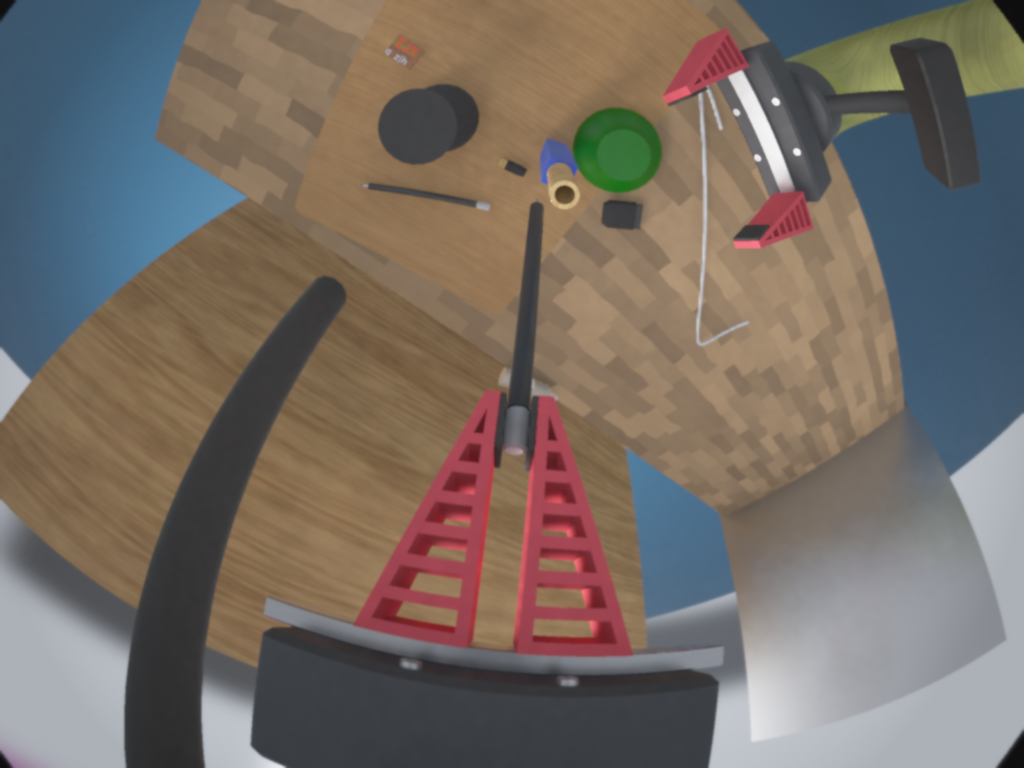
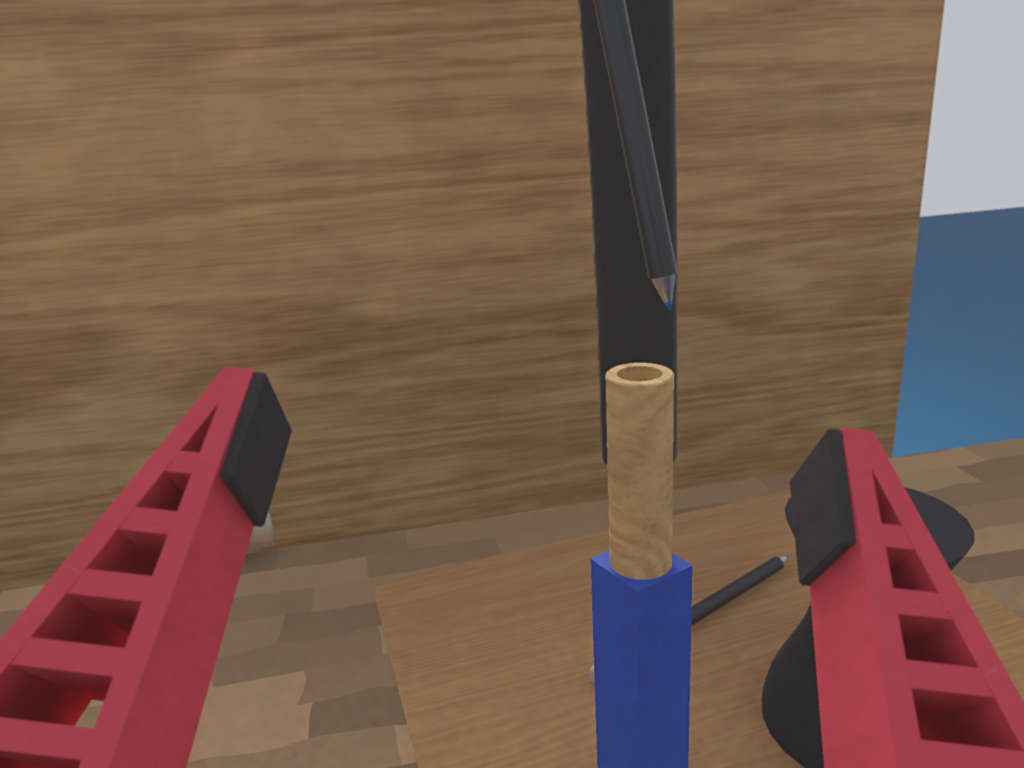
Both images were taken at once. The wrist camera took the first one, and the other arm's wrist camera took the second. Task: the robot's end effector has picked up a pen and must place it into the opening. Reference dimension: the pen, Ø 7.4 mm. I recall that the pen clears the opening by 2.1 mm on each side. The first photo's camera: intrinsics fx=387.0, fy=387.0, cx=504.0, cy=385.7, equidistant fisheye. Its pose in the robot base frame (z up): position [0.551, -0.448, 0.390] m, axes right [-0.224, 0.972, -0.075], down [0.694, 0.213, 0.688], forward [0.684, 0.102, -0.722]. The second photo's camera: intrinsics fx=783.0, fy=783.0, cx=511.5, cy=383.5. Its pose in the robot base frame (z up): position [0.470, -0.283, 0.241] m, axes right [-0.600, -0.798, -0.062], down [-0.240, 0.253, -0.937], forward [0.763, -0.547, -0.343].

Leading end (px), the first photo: (537, 199)
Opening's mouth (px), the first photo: (564, 194)
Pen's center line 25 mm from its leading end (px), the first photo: (535, 224)
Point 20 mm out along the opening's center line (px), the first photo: (567, 204)
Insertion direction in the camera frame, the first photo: [0.07, -0.69, 0.72]
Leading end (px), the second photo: (669, 309)
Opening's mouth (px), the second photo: (639, 373)
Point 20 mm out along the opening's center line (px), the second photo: (639, 296)
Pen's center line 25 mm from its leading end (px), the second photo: (651, 214)
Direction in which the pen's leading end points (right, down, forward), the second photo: [0.22, 0.96, 0.16]
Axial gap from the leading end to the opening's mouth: 13.0 mm
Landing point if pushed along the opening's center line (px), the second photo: (669, 357)
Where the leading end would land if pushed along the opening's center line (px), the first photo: (537, 193)
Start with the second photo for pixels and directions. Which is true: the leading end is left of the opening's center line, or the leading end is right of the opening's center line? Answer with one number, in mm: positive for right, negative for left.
+7.7
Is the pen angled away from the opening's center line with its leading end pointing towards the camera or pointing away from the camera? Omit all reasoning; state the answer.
Towards
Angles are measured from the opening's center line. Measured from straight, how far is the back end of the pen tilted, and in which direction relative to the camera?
8.8°, away from the camera
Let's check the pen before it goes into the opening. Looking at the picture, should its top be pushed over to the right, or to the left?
Right
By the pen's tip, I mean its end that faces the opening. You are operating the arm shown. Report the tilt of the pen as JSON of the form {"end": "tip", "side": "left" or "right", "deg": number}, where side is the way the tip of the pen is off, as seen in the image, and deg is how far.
{"end": "tip", "side": "right", "deg": 11.1}
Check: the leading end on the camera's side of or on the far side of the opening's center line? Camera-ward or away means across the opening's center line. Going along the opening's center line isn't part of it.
Far side
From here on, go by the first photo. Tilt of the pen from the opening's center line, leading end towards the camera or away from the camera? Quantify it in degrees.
13.5 degrees towards
